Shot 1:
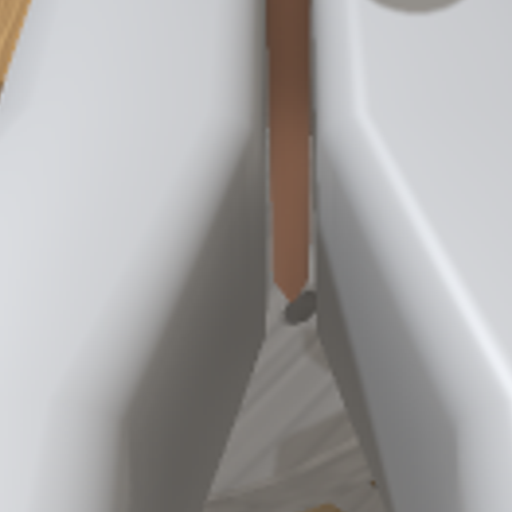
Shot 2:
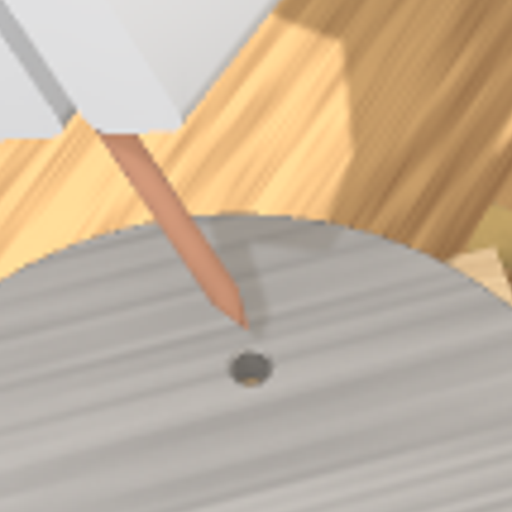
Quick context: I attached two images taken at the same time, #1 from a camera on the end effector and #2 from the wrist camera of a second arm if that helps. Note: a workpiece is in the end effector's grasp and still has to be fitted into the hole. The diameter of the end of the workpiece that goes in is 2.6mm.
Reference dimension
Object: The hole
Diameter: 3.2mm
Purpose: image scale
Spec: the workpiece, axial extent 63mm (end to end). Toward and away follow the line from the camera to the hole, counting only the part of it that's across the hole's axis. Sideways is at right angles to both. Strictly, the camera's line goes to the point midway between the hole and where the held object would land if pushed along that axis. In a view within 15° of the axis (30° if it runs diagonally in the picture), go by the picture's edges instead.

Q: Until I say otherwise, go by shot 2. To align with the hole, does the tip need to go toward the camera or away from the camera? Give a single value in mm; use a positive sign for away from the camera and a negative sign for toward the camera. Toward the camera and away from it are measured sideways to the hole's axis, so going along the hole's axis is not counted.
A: -2.2

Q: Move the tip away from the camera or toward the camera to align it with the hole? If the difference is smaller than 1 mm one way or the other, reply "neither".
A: Toward

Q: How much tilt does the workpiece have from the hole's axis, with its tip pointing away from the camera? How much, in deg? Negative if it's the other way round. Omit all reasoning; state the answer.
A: -23

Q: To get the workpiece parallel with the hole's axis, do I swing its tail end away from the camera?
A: No
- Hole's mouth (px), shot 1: [299, 304]
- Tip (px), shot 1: [291, 301]
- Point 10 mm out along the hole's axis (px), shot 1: [224, 238]
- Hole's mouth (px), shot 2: [250, 366]
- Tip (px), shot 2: [246, 327]
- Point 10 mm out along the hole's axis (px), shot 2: [246, 306]
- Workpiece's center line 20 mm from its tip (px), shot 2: [128, 150]
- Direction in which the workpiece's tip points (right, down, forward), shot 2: [0.42, 0.68, 0.60]
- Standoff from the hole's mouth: 2.8 mm
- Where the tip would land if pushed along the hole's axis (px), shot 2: [247, 343]
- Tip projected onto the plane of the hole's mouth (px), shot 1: [311, 318]
